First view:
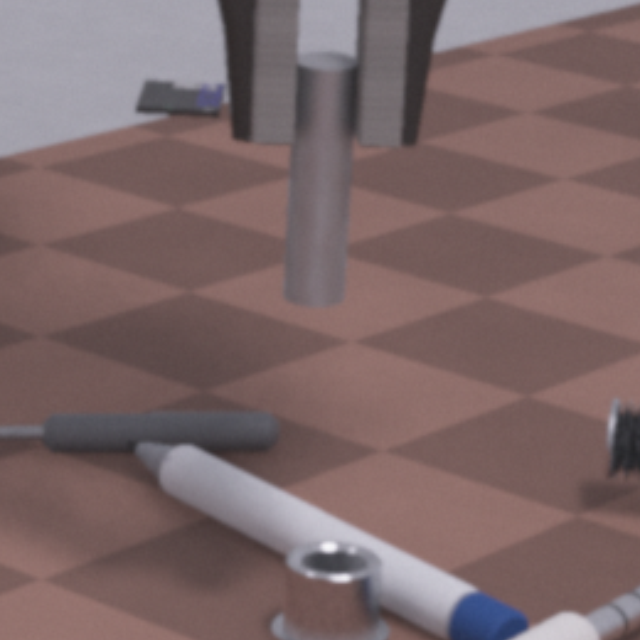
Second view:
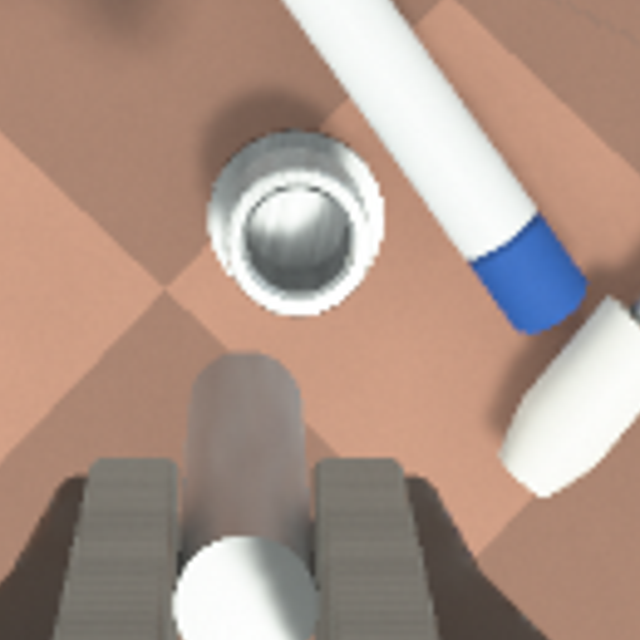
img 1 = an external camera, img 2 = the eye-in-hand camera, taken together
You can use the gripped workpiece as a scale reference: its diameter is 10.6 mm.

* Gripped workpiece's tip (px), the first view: [313, 296]
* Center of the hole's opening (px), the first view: [334, 558]
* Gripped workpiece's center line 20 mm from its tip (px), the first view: [319, 185]
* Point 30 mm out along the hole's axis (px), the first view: [342, 401]
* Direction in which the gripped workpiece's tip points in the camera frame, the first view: [-0.05, 0.91, 0.42]
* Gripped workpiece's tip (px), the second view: [245, 406]
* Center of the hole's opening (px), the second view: [298, 243]
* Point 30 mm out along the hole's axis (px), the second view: [305, 308]
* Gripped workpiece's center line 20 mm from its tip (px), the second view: [245, 490]
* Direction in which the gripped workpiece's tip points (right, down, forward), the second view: [0.00, -0.06, 1.00]
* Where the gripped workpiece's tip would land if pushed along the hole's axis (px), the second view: [245, 277]
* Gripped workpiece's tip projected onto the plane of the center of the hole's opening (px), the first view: [301, 566]
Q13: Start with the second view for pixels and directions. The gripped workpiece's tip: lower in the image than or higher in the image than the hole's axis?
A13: Lower
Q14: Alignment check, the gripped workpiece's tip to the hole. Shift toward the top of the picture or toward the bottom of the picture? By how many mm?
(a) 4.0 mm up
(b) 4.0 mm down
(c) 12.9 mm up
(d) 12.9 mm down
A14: a
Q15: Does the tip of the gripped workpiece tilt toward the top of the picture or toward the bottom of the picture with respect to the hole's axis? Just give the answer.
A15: Up
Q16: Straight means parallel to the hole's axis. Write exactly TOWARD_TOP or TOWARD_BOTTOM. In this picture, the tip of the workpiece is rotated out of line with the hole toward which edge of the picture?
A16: TOWARD_TOP
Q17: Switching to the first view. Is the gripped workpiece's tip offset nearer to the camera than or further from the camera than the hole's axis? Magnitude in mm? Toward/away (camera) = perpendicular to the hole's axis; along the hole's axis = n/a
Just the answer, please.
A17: 4.5 mm nearer
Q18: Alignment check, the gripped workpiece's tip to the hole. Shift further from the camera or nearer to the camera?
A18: Further
